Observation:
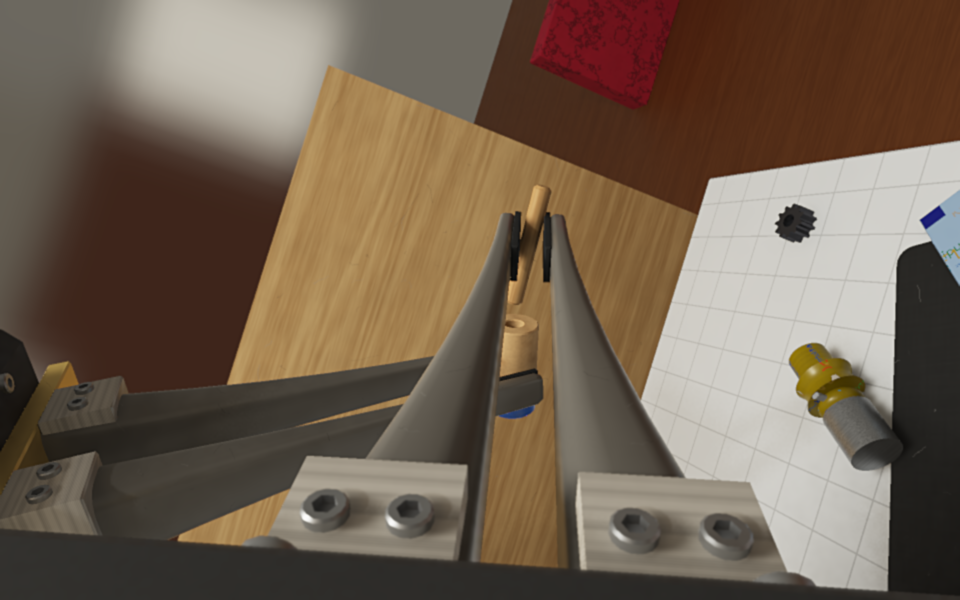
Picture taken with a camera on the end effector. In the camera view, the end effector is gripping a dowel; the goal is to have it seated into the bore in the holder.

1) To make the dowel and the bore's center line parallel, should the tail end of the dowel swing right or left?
Left

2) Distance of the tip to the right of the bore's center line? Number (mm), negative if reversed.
-0.3

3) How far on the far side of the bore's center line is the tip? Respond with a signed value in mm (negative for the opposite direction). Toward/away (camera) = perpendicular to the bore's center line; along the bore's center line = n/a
-4.2

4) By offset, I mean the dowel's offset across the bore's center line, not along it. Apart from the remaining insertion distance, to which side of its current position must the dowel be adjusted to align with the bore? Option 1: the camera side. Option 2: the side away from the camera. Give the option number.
2

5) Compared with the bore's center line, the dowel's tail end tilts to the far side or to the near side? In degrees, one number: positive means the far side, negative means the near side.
2.2
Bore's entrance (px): (513, 323)
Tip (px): (513, 302)
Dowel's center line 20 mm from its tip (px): (531, 232)
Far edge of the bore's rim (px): (513, 319)
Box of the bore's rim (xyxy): [504, 319, 523, 327]
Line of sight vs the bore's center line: 65.8°
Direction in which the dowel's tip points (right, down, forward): [-0.22, 0.91, 0.35]
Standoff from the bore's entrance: 8.0 mm
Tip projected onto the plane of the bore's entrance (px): (512, 329)
